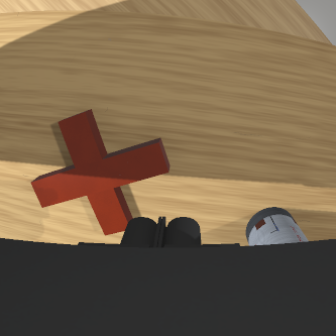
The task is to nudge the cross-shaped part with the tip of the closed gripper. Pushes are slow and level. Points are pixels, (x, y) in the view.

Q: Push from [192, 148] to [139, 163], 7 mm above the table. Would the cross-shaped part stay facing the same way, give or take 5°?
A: Yes
